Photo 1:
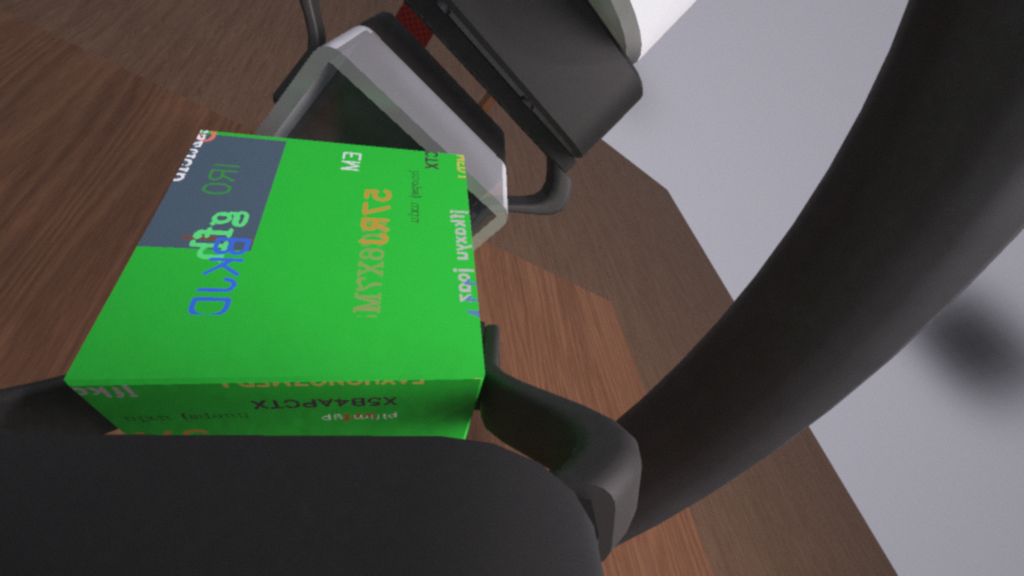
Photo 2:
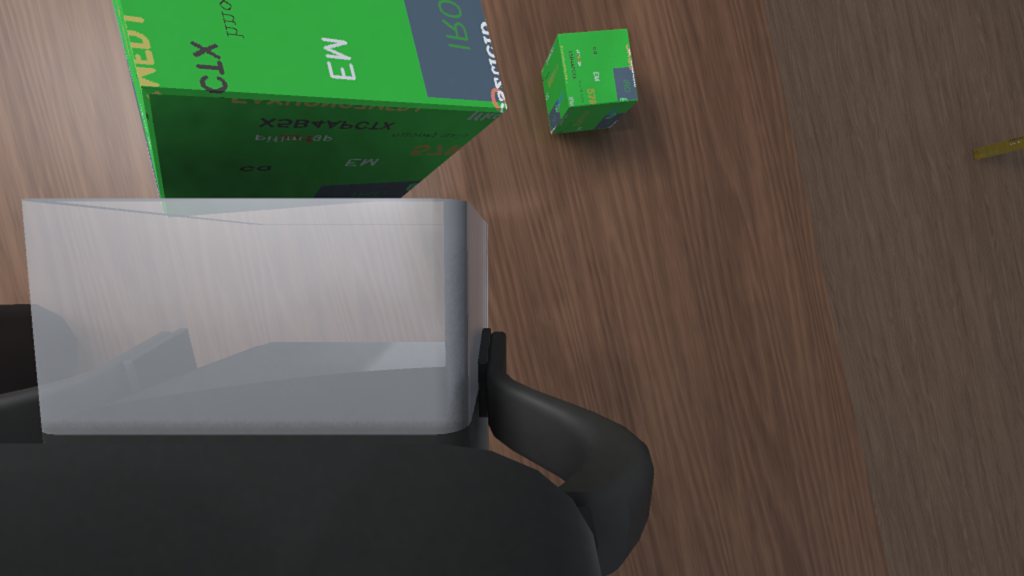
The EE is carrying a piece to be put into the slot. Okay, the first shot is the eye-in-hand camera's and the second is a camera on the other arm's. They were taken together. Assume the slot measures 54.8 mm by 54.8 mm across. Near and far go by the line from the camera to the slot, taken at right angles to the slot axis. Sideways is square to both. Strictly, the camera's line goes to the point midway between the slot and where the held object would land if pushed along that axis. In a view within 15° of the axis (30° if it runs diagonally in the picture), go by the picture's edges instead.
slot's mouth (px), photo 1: (358, 213)
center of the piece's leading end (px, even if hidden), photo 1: (350, 231)
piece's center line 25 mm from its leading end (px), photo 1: (339, 307)
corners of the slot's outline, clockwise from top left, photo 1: (329, 61), (497, 216), (378, 318), (216, 211)
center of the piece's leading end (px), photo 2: (325, 168)
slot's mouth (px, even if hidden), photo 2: (327, 216)
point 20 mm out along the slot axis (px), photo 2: (323, 114)
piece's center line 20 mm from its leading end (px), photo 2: (301, 71)
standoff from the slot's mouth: 9 mm
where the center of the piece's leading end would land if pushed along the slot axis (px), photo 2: (326, 216)
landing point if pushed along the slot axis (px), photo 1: (358, 214)
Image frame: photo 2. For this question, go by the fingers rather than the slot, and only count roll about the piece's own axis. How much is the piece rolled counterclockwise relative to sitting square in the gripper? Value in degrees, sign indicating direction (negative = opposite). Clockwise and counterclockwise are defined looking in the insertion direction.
-11
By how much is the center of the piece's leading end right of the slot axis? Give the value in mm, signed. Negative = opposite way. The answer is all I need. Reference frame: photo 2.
0
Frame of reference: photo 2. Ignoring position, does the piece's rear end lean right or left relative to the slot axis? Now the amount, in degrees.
11 degrees left
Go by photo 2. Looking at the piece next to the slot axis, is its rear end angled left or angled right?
left
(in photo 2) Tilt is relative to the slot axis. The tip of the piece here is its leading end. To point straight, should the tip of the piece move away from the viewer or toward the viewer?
away
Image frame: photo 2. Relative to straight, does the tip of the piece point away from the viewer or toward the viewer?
toward
